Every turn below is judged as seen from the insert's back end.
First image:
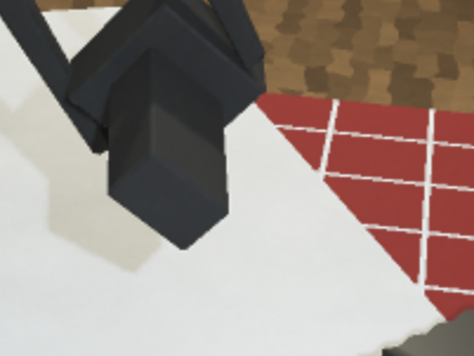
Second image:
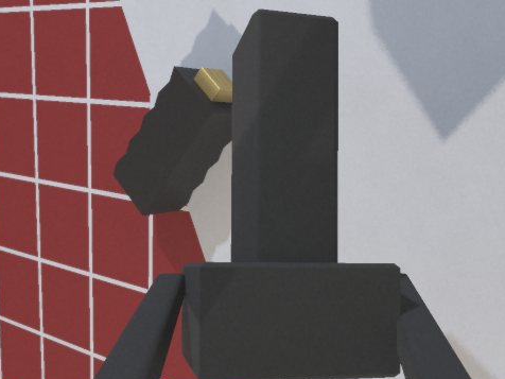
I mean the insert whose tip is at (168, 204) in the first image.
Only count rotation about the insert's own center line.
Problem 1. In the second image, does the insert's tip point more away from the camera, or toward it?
away
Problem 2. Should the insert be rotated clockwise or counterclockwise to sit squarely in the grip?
counterclockwise
